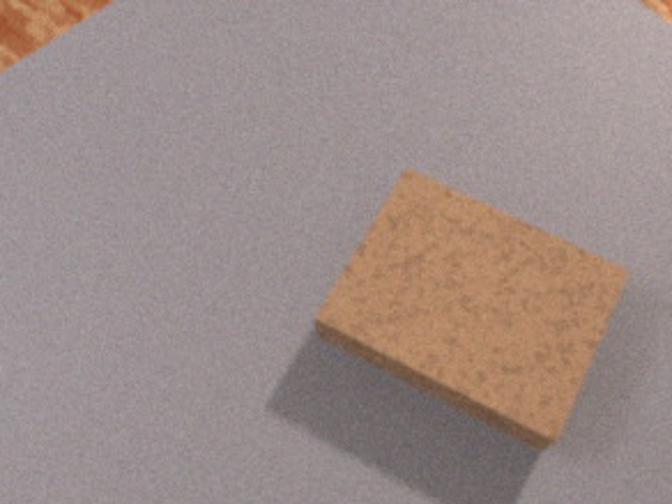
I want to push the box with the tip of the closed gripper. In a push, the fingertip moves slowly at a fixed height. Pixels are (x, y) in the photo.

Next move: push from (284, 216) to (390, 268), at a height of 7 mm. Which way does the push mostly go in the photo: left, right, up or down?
right

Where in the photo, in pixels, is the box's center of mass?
(471, 303)

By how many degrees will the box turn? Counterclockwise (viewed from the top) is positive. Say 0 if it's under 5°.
0
